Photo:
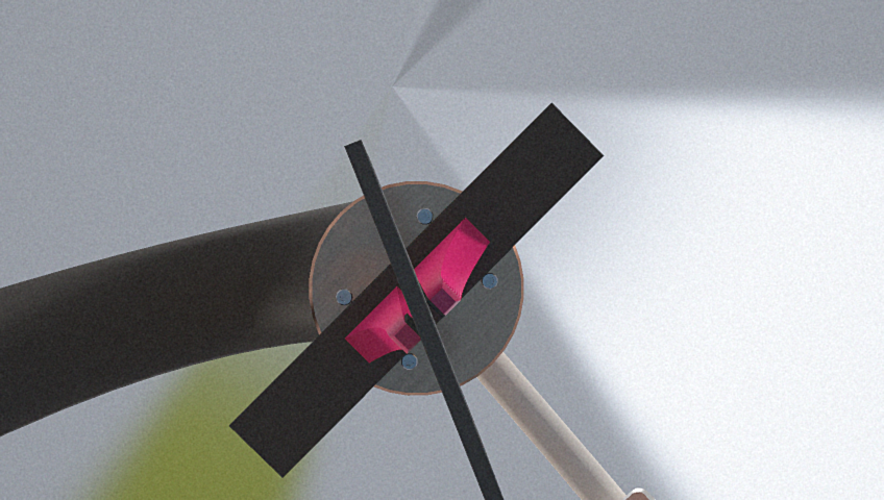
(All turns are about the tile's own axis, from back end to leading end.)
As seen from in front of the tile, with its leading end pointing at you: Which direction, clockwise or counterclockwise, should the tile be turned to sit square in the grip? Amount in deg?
counterclockwise, 23°
